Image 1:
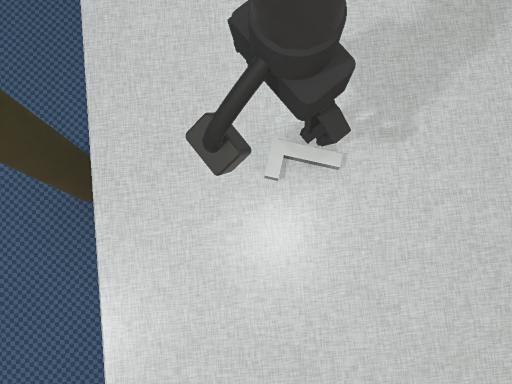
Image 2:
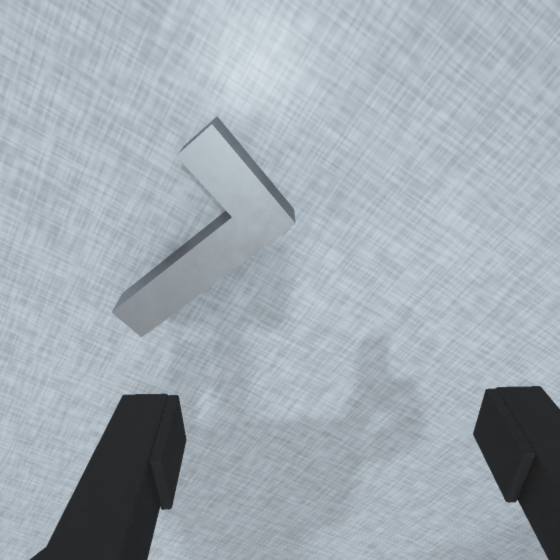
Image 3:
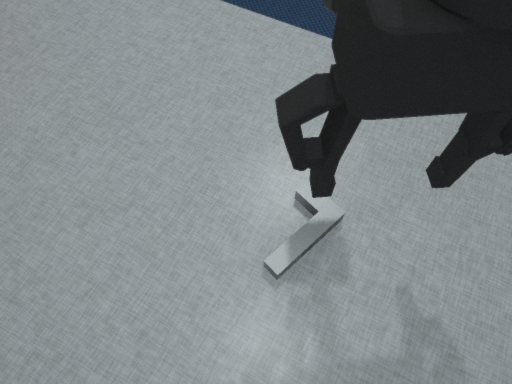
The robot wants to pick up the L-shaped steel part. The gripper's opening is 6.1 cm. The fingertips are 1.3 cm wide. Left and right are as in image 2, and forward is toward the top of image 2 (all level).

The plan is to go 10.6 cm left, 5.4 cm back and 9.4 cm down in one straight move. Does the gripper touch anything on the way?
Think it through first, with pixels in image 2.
Path of the gripper's tip: (330, 414) to (64, 343)
Height above the table: 8.4 cm to -1.0 cm
After 13.6 cm, a finger hits the table at (150, 334).
Answer: Yes
